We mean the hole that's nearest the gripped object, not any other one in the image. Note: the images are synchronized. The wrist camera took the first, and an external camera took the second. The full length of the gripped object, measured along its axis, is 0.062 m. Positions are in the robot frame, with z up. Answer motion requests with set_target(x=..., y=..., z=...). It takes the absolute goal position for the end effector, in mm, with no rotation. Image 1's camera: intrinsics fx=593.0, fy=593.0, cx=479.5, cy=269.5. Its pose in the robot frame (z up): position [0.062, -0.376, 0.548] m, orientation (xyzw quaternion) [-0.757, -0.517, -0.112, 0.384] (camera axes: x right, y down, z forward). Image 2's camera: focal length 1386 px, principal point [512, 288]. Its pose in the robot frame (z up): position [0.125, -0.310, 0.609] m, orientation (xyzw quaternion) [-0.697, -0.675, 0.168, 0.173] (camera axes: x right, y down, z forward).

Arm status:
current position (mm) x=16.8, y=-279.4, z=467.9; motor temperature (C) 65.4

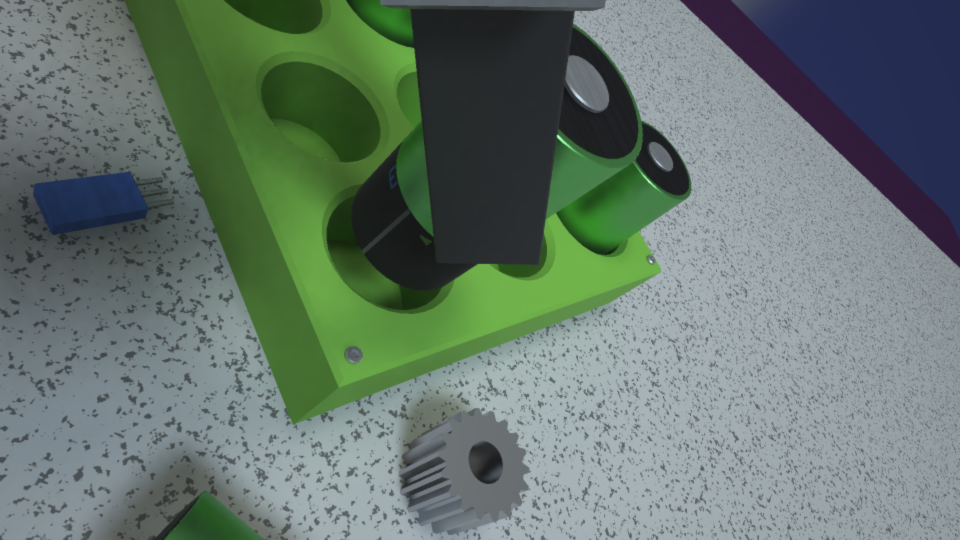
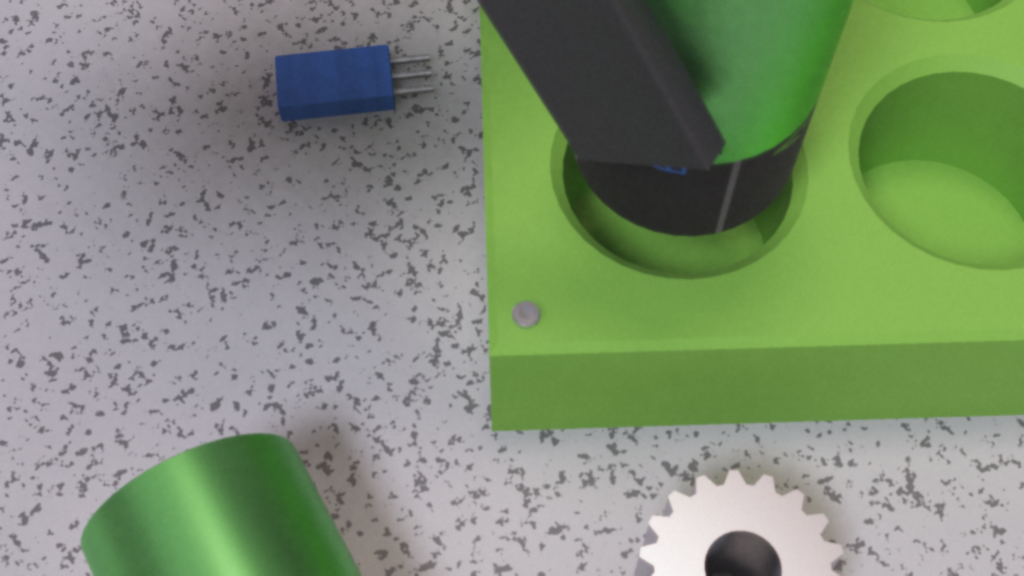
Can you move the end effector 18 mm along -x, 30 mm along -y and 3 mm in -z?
set_target(x=-1.2, y=-309.4, z=464.9)
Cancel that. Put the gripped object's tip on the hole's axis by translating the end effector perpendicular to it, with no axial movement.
set_target(x=16.0, y=-279.1, z=467.9)
